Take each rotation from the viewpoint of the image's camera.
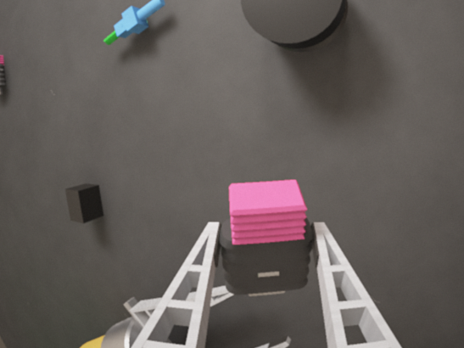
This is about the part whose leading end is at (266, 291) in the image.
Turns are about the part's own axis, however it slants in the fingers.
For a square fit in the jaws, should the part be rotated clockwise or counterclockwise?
clockwise
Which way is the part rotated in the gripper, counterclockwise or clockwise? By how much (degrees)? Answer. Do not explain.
counterclockwise, 7°
